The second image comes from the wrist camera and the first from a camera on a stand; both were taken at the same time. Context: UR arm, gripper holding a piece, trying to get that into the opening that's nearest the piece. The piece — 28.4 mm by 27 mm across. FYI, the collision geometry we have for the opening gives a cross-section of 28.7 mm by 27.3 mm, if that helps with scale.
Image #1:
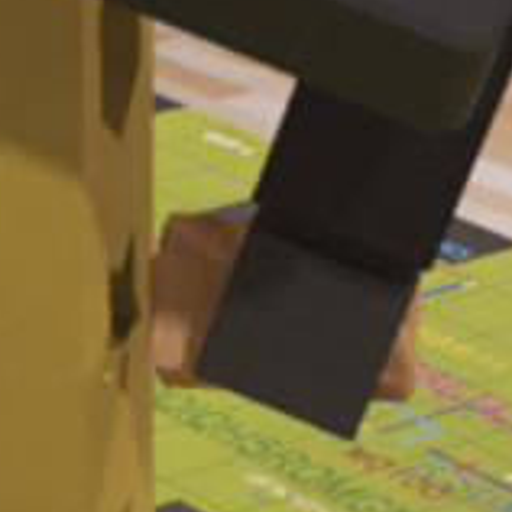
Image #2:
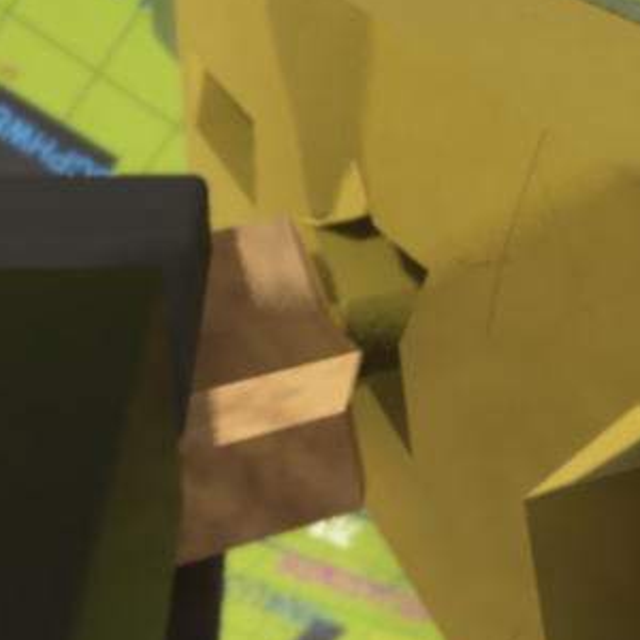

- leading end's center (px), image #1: [155, 302]
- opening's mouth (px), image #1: [122, 323]
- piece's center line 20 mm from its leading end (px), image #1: [281, 309]
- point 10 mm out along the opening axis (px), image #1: [184, 328]
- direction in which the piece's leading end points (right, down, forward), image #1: [-0.97, -0.05, 0.26]
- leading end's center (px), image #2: [323, 363]
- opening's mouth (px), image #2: [358, 294]
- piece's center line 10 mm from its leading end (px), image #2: [226, 388]
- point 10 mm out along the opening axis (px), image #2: [260, 313]
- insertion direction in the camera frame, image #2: [0.94, -0.20, 0.28]
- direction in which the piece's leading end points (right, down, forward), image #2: [0.94, -0.24, 0.25]
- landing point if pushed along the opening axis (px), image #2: [363, 354]
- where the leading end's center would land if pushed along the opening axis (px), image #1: [129, 299]
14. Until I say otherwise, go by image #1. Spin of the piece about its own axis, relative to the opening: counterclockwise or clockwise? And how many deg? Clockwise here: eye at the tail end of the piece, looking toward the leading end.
3 degrees counterclockwise
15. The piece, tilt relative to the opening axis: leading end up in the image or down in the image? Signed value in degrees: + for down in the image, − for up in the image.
1
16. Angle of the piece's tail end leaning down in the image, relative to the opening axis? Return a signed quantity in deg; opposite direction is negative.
-1
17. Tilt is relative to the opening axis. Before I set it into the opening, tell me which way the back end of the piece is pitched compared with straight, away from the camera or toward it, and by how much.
Away from the camera by 3°
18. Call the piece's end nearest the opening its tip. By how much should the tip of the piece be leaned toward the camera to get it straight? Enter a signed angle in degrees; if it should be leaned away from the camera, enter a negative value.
-3°
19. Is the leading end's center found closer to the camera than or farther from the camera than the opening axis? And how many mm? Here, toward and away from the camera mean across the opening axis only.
5 mm farther
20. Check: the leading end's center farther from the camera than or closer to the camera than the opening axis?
farther
